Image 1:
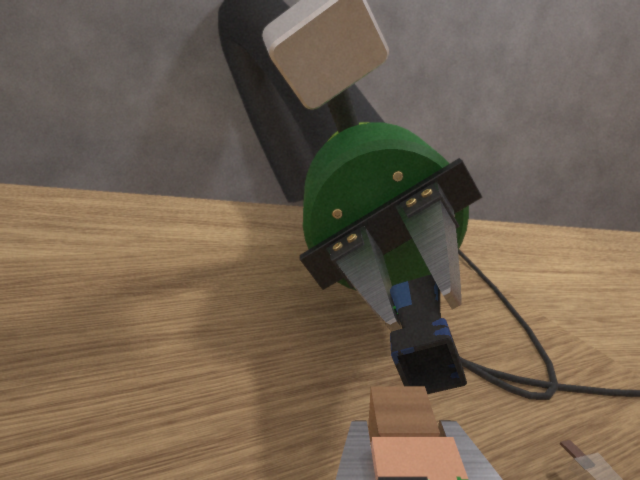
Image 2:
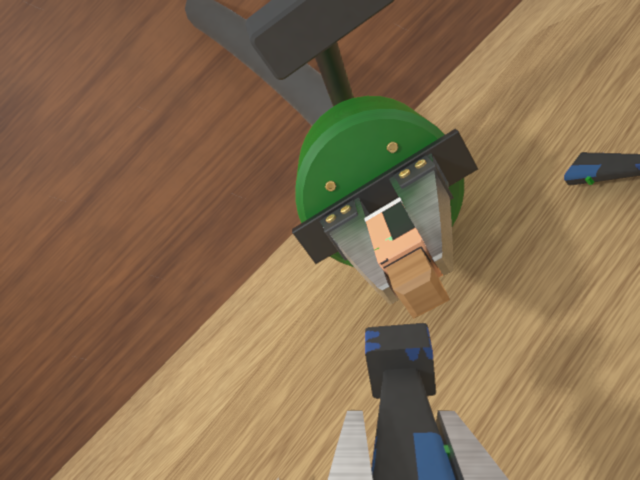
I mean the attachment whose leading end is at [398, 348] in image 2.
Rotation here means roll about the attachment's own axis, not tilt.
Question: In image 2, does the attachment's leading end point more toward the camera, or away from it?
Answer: Away
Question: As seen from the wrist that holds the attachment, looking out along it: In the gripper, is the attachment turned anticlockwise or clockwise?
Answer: Anticlockwise
